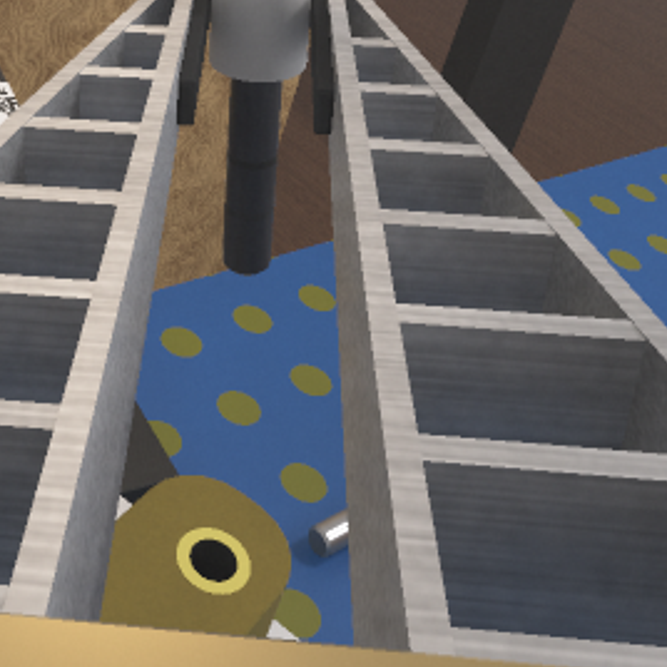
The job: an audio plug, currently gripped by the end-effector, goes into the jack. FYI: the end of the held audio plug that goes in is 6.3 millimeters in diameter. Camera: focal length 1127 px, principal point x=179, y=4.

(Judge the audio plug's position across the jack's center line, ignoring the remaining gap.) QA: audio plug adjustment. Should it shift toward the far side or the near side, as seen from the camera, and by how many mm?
Near side, 8 mm
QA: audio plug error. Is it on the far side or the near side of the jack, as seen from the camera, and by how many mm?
Far side, 8 mm
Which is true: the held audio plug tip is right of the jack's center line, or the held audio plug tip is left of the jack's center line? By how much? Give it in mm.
8 mm left
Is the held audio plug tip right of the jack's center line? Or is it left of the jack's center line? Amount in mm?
8 mm left
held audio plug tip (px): x=246, y=265
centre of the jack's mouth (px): x=213, y=560
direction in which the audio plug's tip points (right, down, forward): [-0.02, 0.92, 0.39]
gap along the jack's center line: 43 mm
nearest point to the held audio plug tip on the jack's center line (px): x=295, y=322
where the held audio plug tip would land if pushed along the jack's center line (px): x=173, y=497
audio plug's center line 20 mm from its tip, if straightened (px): x=286, y=137
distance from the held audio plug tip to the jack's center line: 11 mm
